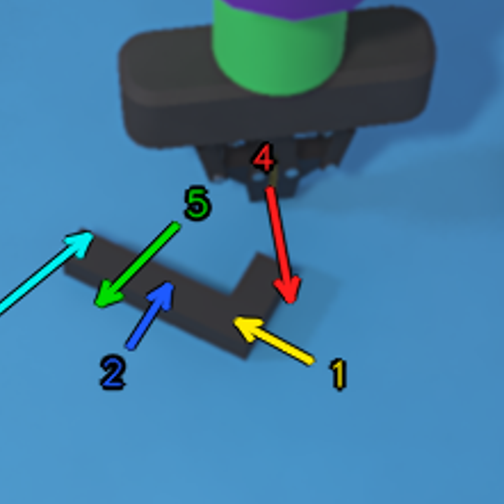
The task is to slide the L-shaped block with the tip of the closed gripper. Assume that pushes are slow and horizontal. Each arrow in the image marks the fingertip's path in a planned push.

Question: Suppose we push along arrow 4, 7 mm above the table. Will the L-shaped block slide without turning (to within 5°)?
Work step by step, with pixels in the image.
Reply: The push goes from (269, 189) to (290, 298).
In the image, it goes mostly down.
The center of mass is at (184, 292).
The push's line passes right of the center of mass.
Pushing down, right of the center of mass, turns it clockwise.
Answer: No
